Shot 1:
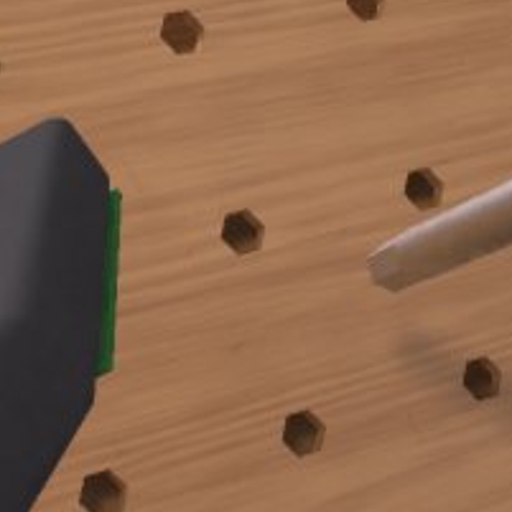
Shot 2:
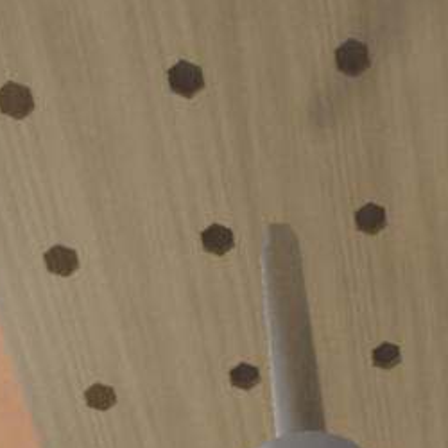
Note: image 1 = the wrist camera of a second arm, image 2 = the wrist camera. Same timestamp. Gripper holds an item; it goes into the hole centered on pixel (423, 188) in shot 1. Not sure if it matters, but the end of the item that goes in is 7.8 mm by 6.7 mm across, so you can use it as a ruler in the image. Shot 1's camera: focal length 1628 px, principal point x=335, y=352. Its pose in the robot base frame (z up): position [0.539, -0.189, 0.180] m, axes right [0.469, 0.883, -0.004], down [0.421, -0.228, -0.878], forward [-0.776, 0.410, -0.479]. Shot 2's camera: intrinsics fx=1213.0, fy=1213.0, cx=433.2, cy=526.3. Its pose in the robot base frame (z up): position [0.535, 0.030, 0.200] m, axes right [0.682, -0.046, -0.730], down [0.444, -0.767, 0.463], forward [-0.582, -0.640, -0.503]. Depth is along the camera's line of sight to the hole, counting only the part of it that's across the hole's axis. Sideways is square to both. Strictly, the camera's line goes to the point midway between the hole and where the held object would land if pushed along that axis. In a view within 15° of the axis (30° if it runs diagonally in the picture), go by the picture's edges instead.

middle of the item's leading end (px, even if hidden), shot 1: x=388, y=268
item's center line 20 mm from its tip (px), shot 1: x=452, y=239
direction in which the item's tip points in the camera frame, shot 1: [-0.42, 0.16, 0.90]
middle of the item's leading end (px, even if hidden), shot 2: x=278, y=238
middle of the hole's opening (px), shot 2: x=185, y=79
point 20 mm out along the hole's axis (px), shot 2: x=184, y=111
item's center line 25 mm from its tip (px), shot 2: x=285, y=294
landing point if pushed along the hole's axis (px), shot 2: x=272, y=189
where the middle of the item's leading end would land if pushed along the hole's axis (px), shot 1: x=319, y=299
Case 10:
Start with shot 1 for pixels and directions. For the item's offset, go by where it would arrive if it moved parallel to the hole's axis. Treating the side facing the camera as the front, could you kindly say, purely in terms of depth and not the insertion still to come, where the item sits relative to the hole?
In front of it
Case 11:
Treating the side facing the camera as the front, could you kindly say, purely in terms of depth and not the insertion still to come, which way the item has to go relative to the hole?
Toward the back
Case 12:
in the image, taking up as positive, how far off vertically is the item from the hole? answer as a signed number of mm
-8.9 mm
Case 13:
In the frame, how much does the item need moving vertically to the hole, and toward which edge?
8.9 mm, toward the top edge
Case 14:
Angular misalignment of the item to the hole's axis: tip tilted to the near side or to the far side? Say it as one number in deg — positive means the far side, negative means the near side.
0.0
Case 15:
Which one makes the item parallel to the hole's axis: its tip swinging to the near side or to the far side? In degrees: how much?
0.0 deg
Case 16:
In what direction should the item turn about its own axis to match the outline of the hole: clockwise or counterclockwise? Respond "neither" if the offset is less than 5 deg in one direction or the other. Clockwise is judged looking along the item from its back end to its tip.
clockwise
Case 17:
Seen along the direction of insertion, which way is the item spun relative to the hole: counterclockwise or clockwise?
It's spun counterclockwise.
